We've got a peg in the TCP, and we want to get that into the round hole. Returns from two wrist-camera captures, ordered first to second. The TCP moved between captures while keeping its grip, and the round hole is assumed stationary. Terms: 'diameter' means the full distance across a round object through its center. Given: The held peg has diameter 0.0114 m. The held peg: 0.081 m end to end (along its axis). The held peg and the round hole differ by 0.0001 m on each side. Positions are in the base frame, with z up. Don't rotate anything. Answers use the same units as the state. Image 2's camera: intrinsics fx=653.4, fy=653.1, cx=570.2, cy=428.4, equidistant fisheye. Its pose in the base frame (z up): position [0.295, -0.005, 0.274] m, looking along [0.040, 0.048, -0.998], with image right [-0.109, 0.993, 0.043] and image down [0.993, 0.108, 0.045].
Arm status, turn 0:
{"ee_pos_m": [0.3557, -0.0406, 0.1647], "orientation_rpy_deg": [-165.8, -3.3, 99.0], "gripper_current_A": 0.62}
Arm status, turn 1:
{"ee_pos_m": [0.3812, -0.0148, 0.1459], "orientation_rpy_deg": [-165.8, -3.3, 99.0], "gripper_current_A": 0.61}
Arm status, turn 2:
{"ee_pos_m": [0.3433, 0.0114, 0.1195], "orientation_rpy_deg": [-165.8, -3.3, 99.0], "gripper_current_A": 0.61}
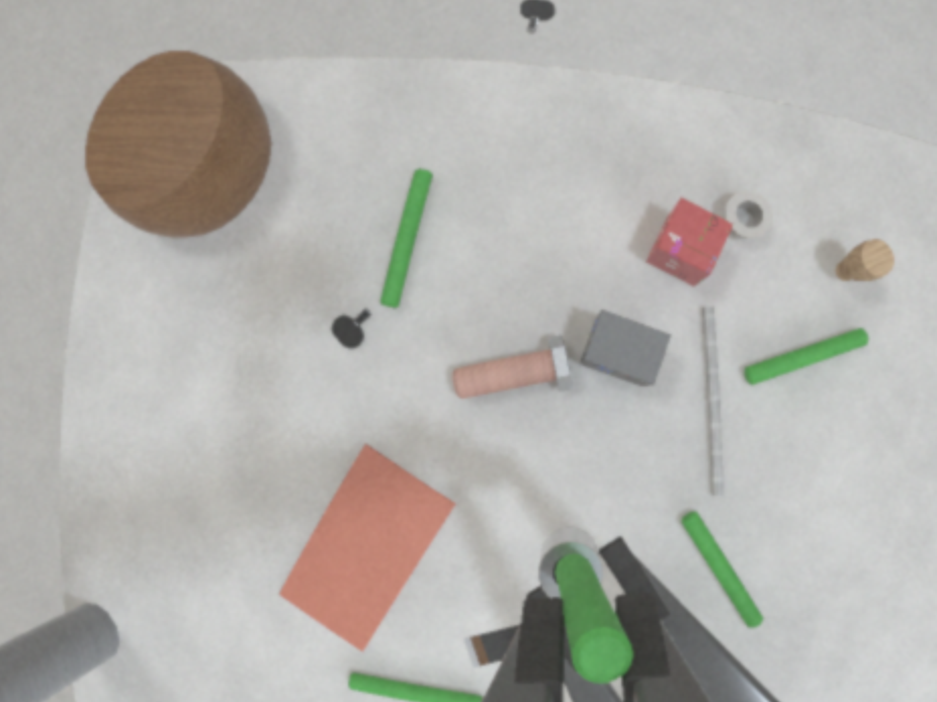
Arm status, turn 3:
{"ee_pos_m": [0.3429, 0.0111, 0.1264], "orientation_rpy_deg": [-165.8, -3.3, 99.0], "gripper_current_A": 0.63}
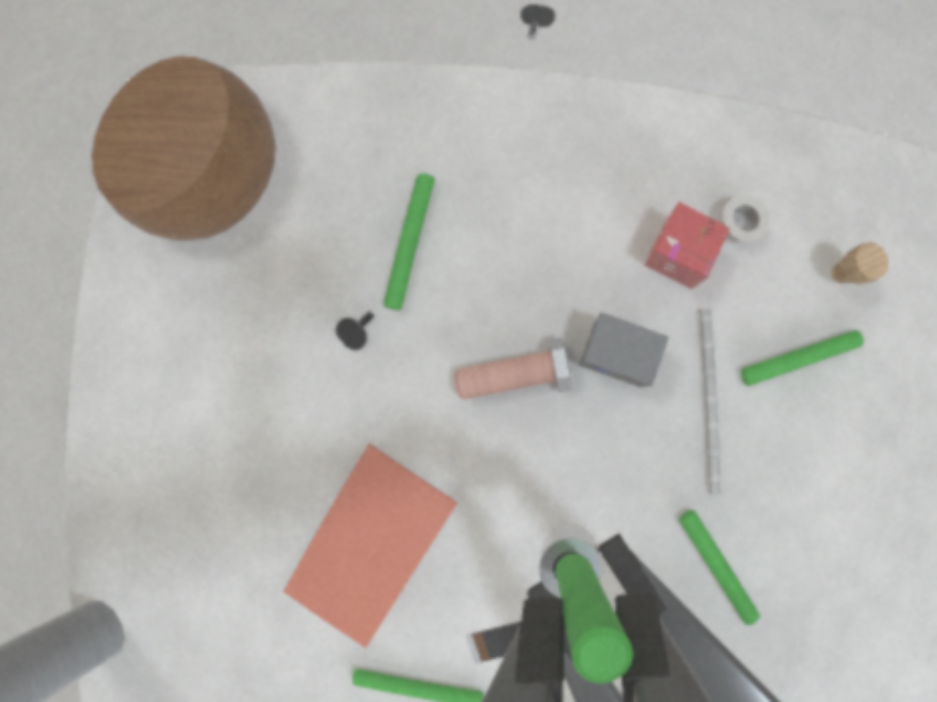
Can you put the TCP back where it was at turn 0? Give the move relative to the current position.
[0.0128, -0.0517, 0.0383]

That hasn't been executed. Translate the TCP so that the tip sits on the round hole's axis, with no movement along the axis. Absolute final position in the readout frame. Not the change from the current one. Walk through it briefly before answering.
Now at [0.3429, 0.0111, 0.1264]
Move by [0.0015, -0.0008, 0.0001]
x: 0.3429 + 0.0015 = 0.3444
y: 0.0111 - 0.0008 = 0.0103
z: 0.1264 + 0.0001 = 0.1265
So: [0.3444, 0.0103, 0.1265]

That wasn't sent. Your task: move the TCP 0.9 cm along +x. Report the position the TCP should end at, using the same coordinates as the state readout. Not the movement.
[0.3519, 0.0111, 0.1264]
